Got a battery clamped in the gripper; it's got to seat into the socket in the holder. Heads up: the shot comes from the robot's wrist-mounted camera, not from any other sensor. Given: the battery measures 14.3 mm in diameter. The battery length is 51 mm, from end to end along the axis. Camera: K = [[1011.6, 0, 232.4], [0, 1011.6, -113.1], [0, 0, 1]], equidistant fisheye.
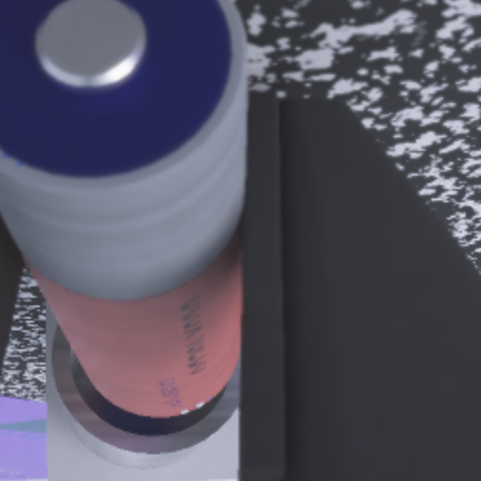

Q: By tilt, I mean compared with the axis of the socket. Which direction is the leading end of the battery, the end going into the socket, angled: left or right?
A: right
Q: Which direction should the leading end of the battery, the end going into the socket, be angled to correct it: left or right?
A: left
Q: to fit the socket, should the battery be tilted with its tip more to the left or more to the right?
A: left
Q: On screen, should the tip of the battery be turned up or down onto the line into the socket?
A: up
